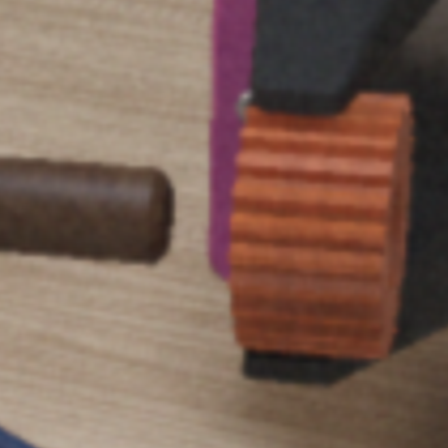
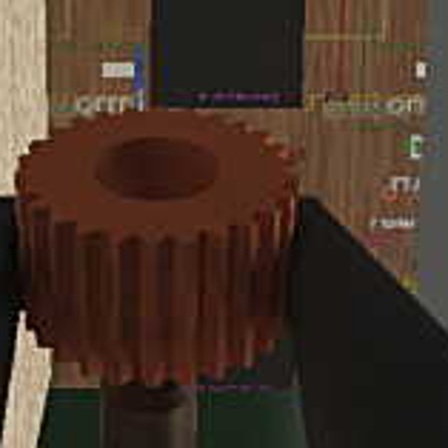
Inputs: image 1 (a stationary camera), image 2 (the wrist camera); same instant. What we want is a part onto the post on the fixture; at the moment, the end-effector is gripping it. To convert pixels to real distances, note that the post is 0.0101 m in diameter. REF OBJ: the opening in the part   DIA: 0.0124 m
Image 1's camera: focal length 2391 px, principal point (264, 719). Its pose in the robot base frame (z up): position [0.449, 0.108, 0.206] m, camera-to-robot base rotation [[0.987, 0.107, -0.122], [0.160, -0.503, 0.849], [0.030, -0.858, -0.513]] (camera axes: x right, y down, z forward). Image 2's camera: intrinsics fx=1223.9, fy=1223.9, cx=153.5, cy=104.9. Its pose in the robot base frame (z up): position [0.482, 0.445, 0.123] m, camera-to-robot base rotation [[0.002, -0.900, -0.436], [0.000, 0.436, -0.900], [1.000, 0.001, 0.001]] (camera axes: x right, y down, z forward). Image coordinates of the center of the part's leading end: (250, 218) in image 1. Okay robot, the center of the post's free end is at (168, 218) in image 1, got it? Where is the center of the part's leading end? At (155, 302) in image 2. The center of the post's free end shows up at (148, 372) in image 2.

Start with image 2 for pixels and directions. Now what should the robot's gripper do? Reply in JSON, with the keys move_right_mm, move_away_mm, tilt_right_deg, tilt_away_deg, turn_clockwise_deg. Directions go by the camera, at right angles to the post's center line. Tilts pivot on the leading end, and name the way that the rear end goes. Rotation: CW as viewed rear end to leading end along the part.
{"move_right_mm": -0.8, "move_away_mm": 0.0, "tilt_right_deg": 0, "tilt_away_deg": 0, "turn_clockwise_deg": 0}

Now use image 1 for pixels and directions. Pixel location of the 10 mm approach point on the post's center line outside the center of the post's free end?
(262, 226)

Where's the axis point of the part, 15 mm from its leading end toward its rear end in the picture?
(394, 229)

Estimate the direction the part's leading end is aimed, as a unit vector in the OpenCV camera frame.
[-0.99, -0.10, 0.12]

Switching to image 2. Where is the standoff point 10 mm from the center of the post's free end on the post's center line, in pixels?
(148, 291)

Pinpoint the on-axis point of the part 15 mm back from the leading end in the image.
(156, 169)

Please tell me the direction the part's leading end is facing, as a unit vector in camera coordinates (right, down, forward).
[0.00, 0.90, 0.44]

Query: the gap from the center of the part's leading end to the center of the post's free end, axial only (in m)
0.0087 m

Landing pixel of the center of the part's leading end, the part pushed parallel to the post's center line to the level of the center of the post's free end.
(155, 372)

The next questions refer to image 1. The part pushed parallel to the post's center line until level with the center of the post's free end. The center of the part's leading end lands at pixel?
(168, 211)

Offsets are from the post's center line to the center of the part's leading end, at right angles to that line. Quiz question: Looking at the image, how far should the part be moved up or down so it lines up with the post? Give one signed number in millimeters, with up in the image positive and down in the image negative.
-0.7 mm

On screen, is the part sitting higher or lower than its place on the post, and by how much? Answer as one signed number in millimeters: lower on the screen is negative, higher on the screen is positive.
+0.7 mm
